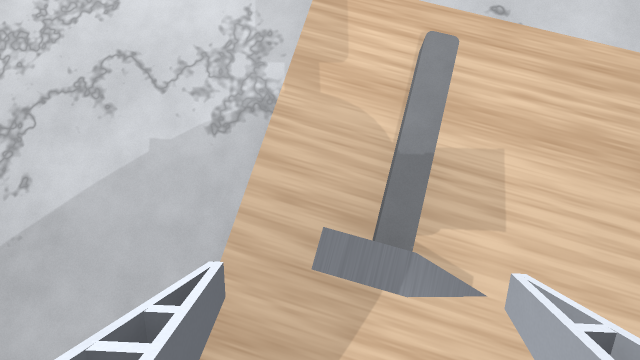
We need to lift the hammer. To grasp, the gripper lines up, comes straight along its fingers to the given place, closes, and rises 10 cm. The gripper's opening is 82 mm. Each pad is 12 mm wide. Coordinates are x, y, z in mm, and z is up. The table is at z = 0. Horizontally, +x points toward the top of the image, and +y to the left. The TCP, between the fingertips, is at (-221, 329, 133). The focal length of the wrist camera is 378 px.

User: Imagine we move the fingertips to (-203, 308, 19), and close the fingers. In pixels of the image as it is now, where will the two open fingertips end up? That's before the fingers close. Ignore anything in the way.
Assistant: (312, 244) and (451, 250)

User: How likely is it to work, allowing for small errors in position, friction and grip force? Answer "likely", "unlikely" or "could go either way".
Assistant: unlikely

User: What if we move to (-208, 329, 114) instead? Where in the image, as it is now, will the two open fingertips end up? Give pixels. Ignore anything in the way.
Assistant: (241, 239) and (478, 248)

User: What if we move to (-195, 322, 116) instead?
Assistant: (259, 202) and (495, 211)

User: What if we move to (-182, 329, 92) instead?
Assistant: (255, 181) and (452, 187)
